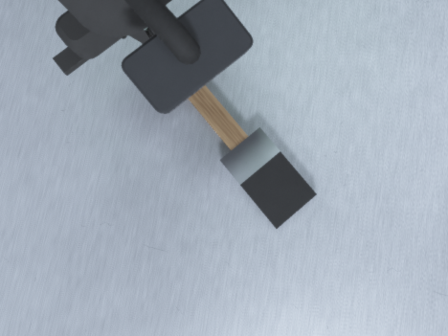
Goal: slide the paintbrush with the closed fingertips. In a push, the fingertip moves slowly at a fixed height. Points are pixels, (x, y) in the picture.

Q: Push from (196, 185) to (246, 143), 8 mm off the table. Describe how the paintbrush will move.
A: It slides along with almost no turn.
